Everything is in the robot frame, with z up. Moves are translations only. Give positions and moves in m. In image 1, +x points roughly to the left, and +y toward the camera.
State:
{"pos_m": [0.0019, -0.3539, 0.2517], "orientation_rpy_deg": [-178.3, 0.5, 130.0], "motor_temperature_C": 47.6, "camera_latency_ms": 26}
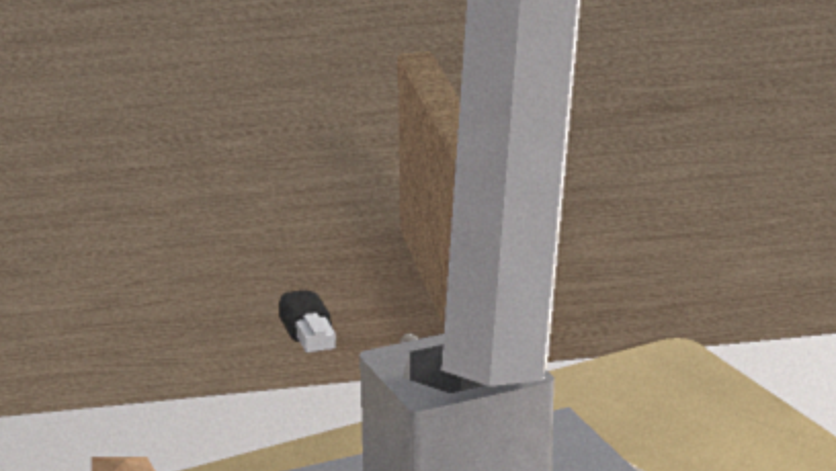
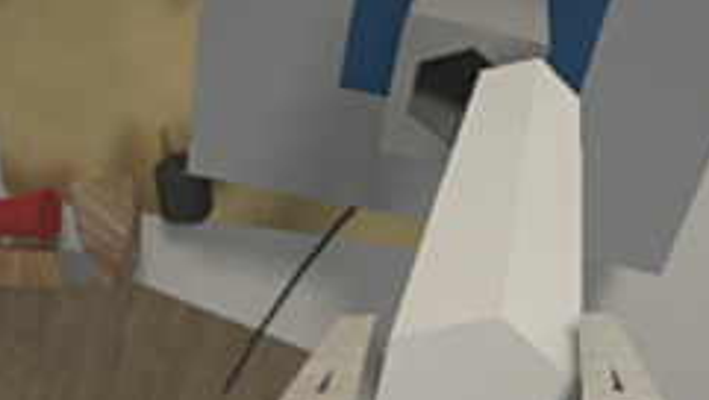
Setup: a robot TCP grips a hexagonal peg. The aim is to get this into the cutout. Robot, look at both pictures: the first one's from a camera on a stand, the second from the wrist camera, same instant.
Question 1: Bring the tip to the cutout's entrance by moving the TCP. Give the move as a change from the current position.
[0.0090, -0.0115, -0.0065]
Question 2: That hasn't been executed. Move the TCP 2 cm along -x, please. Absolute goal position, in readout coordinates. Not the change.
[-0.0181, -0.3539, 0.2517]
